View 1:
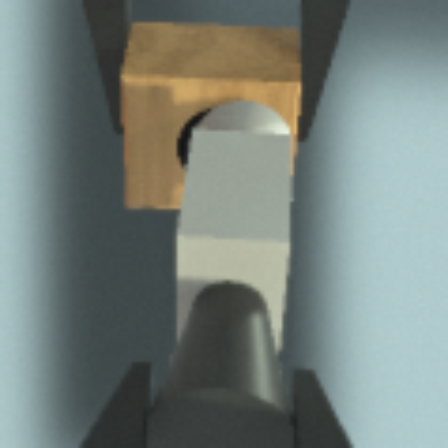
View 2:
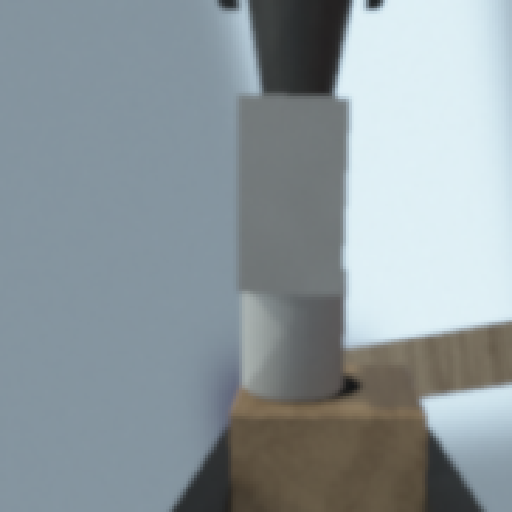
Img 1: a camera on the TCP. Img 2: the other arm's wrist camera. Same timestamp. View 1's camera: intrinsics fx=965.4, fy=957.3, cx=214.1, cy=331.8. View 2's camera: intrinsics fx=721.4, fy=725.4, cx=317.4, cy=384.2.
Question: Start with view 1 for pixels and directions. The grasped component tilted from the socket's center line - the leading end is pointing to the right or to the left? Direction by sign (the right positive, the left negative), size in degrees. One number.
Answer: 2

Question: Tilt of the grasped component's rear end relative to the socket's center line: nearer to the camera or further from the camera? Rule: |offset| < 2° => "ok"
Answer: ok

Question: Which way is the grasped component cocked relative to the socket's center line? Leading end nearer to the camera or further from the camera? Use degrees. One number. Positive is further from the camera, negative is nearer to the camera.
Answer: -1
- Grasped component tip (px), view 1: [243, 140]
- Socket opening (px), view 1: [225, 149]
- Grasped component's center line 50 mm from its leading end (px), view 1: [232, 278]
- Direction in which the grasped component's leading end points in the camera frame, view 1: [0.06, -0.70, 0.72]
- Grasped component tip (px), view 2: [292, 386]
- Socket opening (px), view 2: [311, 385]
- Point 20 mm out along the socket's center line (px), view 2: [310, 297]
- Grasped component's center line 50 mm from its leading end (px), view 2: [297, 151]
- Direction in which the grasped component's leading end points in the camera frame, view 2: [-0.03, 0.96, 0.27]
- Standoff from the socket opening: 0.5 mm
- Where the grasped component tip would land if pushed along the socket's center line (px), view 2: [292, 388]
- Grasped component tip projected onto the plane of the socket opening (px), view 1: [243, 139]

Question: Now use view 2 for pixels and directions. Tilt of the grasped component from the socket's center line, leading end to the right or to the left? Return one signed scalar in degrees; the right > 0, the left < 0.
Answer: -2

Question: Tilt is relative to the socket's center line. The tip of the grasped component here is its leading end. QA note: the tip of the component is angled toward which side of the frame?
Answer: Left

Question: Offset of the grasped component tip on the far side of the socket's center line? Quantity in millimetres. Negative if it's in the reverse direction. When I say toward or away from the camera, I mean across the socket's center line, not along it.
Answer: -2.7
